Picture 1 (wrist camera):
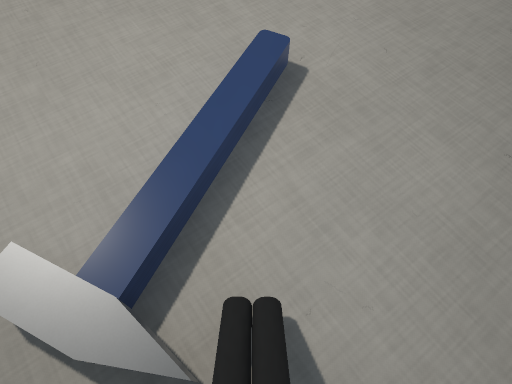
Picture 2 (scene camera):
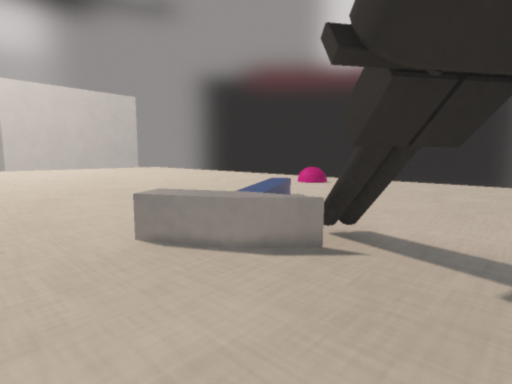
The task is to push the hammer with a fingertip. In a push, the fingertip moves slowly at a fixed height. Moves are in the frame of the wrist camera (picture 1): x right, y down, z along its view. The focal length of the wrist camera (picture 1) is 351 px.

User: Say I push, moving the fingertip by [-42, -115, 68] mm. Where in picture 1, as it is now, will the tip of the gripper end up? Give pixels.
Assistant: [189, 97]

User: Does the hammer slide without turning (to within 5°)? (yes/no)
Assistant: no

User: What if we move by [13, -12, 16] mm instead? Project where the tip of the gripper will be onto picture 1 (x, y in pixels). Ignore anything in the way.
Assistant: [277, 270]

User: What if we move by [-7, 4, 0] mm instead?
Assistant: [236, 313]
